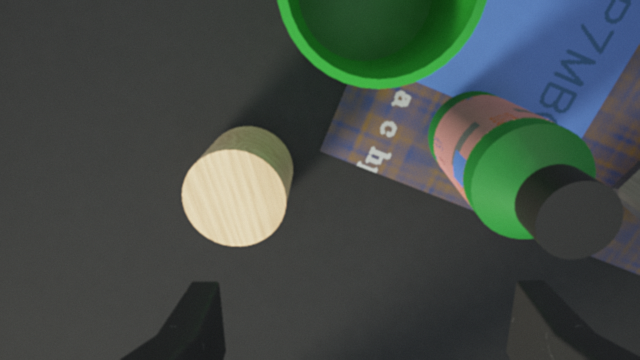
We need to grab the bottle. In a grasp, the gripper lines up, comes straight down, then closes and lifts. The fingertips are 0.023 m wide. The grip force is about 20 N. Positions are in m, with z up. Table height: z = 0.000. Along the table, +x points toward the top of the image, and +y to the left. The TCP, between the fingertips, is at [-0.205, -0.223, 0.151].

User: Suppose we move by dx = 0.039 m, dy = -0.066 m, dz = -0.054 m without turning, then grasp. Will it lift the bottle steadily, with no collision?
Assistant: No.
